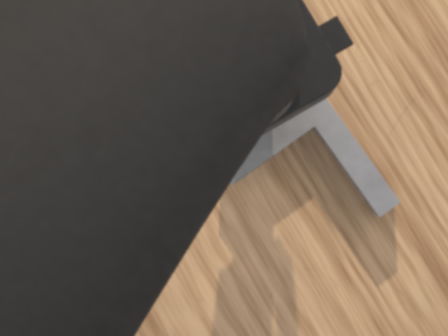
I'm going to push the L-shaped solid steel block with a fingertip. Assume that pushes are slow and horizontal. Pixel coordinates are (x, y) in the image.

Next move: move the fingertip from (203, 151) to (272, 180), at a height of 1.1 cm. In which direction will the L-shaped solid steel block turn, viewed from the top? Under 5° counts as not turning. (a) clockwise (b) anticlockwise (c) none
b
